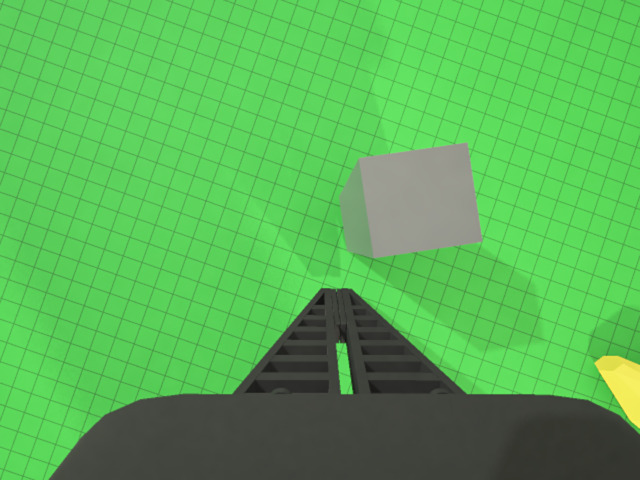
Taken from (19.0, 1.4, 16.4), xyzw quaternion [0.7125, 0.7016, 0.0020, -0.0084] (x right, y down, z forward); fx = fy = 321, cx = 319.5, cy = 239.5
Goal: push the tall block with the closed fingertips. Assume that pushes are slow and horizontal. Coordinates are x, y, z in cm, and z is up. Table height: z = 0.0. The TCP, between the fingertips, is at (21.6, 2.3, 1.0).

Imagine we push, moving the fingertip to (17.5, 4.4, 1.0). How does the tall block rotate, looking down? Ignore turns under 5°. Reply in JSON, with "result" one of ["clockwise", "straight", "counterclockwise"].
{"result": "clockwise"}

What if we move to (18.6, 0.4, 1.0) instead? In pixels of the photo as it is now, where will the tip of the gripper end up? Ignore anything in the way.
(294, 235)

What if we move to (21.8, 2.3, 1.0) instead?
(335, 300)

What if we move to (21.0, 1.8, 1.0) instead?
(325, 284)
